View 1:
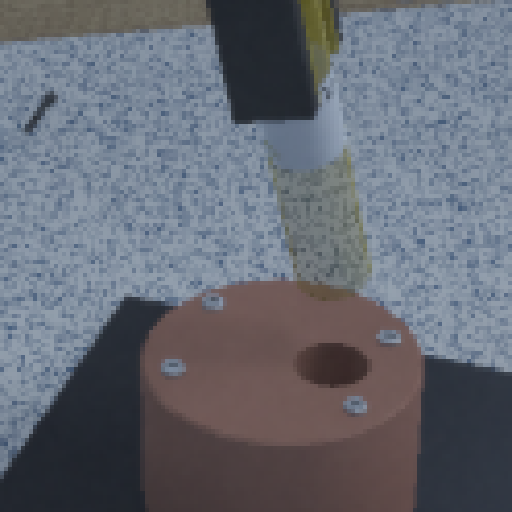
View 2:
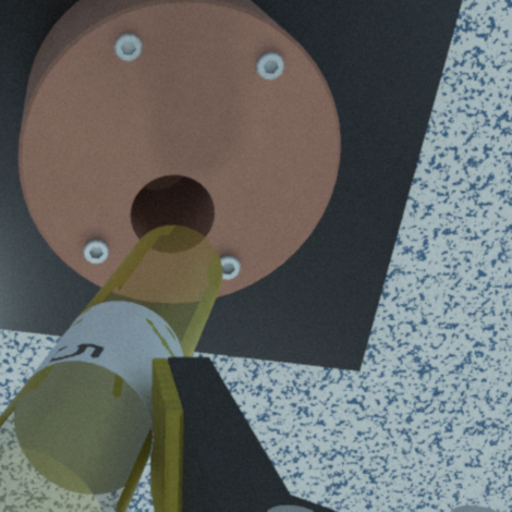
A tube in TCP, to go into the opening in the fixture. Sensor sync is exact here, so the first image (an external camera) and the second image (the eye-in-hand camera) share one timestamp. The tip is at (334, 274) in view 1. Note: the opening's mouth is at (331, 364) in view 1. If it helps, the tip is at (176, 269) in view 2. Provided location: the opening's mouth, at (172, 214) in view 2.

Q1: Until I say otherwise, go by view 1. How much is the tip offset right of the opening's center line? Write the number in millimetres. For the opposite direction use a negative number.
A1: -0.3
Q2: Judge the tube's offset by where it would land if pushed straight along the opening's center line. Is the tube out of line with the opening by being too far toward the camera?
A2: Yes
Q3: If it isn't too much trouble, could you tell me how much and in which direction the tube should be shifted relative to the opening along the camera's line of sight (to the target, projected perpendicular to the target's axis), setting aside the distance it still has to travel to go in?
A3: 2.3 mm away from the camera
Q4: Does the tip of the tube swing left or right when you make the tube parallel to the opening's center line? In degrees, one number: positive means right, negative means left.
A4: -9
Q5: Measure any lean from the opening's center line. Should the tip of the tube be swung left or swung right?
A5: It should be swung left.
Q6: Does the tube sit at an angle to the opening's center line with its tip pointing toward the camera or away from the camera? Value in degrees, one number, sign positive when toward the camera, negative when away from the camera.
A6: -16
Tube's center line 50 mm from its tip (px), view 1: (303, 133)
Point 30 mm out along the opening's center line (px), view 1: (335, 266)
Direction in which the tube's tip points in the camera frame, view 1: [0.18, 0.65, 0.74]
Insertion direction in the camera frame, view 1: [0.00, 0.84, 0.55]
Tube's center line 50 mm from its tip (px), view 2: (118, 366)
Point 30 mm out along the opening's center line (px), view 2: (188, 270)
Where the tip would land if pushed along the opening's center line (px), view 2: (162, 214)
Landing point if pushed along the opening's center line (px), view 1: (330, 369)
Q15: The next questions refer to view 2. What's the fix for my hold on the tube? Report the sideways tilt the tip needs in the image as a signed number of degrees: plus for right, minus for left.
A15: -14°
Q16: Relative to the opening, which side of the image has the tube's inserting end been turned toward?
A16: Right
